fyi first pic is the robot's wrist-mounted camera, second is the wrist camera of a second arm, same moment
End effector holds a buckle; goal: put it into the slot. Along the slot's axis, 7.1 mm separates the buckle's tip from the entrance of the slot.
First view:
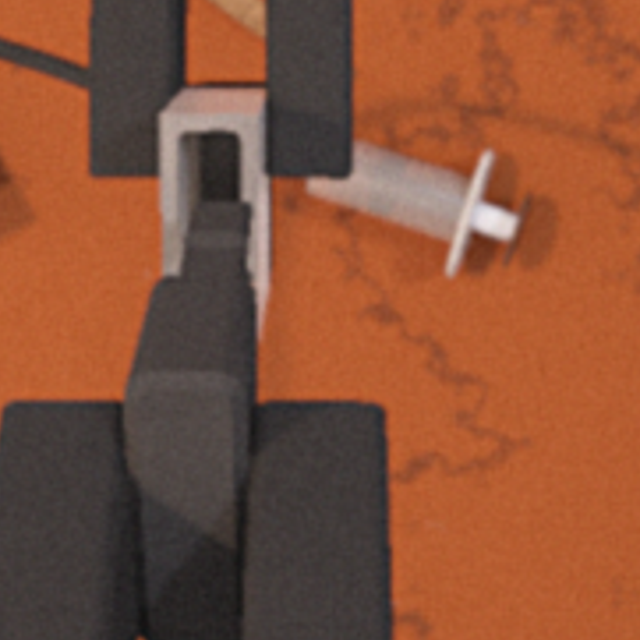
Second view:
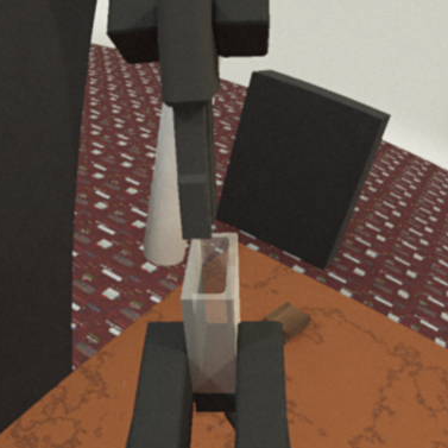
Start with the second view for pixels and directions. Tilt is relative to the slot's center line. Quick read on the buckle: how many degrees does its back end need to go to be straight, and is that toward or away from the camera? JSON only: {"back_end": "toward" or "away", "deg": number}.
{"back_end": "toward", "deg": 9}
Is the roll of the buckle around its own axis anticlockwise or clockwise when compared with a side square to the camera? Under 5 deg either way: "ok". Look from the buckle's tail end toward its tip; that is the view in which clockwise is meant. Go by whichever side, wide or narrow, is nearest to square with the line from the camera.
Clockwise
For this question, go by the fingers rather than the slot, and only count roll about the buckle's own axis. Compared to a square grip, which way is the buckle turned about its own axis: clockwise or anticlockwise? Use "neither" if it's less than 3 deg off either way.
neither
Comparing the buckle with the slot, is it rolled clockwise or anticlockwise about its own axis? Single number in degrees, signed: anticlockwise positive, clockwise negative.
0
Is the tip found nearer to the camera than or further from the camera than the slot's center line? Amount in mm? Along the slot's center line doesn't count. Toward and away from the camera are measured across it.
4.5 mm further
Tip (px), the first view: (224,287)
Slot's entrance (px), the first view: (209,230)
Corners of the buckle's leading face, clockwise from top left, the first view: (193,201), (252,201), (254,368), (199,368)
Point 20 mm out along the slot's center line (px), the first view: (191,274)
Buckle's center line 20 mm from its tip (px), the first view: (211,373)
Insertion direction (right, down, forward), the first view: [0.04, -0.33, 0.94]
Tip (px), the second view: (201,222)
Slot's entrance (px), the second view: (211,263)
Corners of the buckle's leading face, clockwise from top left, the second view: (192,209), (217,208), (211,239), (181,240)
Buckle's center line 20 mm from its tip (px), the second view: (195,127)
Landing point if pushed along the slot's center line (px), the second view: (203,251)
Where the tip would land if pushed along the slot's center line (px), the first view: (229,270)
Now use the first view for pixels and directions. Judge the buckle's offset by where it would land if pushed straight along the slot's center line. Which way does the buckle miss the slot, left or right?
right
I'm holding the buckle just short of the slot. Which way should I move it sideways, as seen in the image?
Left.
